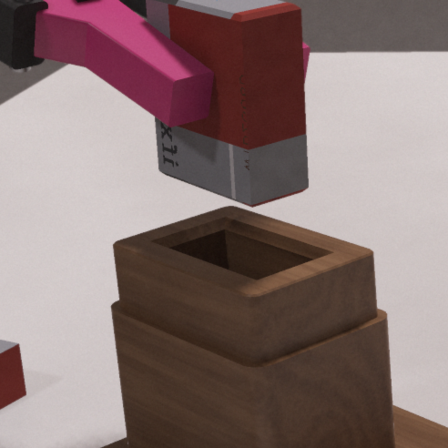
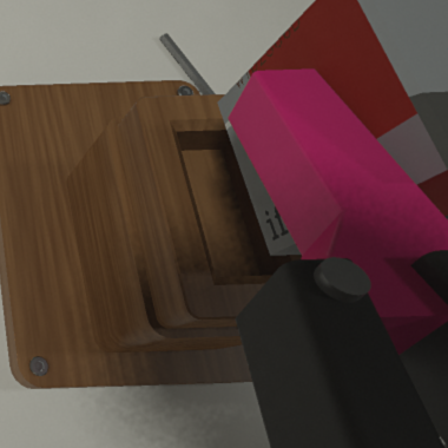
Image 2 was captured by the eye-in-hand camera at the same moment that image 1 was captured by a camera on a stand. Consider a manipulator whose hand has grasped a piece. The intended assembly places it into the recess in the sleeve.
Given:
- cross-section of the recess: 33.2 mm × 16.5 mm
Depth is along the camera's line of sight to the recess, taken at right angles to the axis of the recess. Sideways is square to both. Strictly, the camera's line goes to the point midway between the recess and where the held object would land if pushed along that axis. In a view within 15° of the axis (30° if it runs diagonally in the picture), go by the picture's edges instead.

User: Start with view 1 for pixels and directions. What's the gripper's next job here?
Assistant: It's lined up and straight, so slide it straight in.
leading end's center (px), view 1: (232, 183)
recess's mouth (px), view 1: (240, 246)
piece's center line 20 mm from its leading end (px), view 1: (227, 90)
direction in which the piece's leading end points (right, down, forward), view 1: [0.02, 0.93, 0.36]
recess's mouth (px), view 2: (237, 195)
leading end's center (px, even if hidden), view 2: (278, 174)
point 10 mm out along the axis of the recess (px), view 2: (265, 179)
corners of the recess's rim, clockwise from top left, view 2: (180, 127), (252, 125), (302, 272), (221, 275)
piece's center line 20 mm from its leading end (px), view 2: (351, 124)
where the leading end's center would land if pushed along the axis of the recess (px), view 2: (238, 198)
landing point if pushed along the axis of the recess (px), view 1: (238, 246)
